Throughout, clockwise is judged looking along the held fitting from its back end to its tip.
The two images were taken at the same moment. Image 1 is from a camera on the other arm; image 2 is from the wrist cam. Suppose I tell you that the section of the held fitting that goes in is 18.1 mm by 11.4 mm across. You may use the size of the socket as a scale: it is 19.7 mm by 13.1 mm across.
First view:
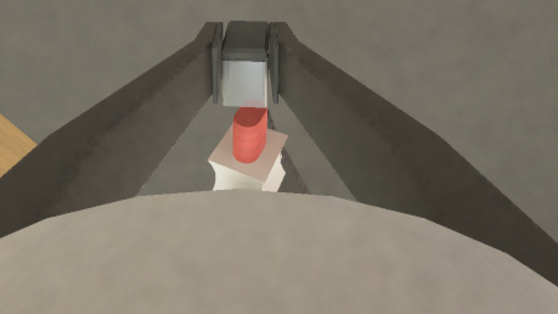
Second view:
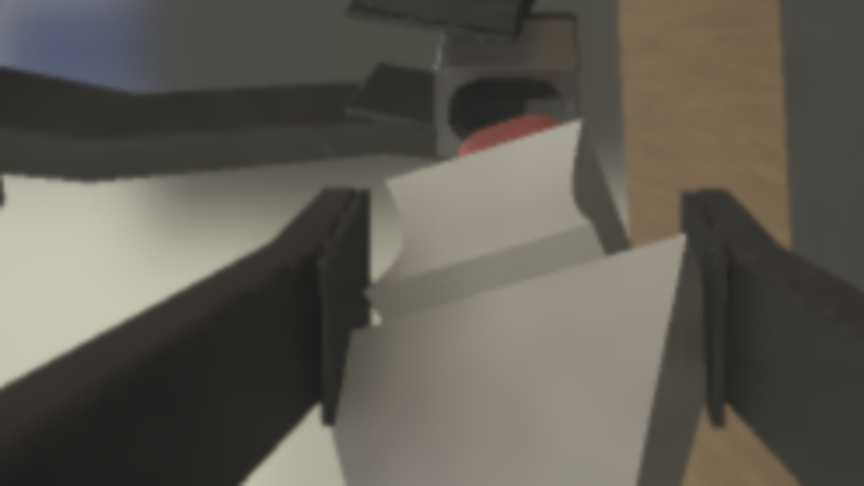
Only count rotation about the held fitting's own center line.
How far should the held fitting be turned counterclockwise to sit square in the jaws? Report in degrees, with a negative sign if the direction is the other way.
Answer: -20
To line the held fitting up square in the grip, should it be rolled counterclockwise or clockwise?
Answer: clockwise
